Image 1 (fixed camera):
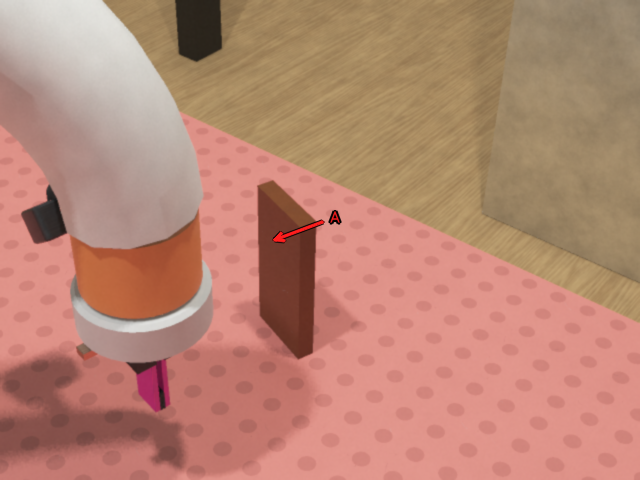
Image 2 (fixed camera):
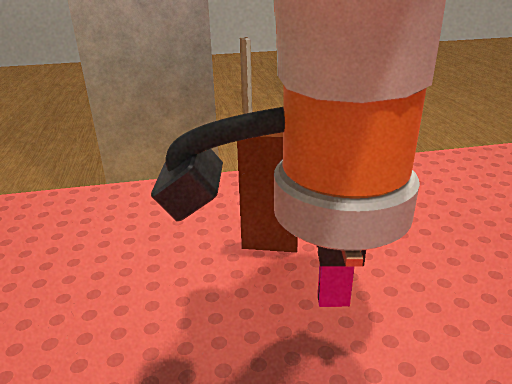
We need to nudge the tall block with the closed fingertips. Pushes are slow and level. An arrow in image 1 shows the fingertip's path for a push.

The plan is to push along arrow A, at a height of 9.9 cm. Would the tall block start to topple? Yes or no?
Yes
